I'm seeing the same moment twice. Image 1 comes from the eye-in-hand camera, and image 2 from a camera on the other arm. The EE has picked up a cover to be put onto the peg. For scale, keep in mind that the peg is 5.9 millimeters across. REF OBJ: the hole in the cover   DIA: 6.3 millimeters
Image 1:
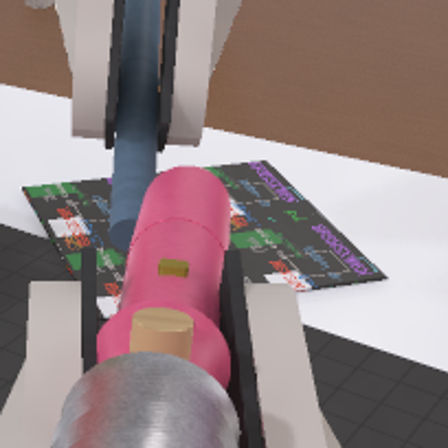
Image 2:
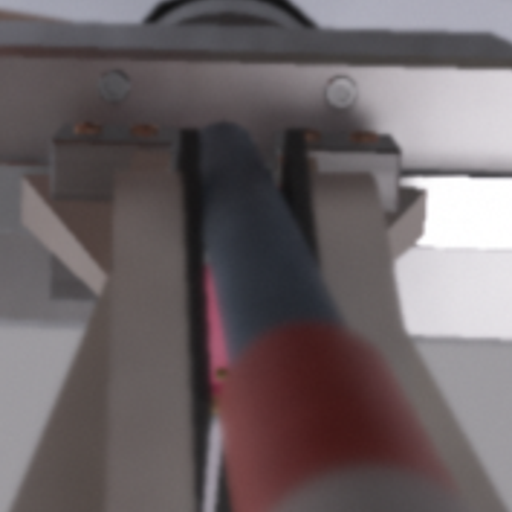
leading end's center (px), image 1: (186, 207)
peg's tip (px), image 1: (131, 235)
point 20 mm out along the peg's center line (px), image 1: (126, 355)
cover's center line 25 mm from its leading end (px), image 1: (175, 276)
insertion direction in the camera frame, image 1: [0.04, -0.78, 0.62]
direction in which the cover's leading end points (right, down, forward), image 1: [0.10, -0.41, 0.91]
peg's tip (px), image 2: (223, 156)
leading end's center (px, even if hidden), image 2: (291, 242)
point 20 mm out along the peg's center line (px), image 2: (211, 123)
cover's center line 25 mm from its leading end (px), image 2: (245, 303)
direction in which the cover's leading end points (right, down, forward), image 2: [0.08, -0.23, -0.97]
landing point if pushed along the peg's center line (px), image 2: (294, 249)
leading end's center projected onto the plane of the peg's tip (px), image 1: (186, 192)
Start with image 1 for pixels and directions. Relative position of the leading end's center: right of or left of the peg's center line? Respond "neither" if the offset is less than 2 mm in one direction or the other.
right
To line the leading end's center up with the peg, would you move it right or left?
left
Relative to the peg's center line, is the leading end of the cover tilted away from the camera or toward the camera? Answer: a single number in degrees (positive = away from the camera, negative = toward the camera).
27
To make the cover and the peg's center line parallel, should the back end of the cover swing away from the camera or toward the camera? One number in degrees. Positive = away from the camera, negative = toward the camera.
27
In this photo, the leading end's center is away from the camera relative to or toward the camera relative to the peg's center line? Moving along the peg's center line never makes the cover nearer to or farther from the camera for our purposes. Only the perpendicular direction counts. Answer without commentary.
toward
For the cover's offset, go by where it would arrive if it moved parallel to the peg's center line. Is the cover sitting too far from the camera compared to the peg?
No
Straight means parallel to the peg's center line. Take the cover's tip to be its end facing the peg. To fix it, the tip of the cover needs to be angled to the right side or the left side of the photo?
It needs to be angled to the left side.
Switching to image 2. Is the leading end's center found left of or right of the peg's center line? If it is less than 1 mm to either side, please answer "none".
right
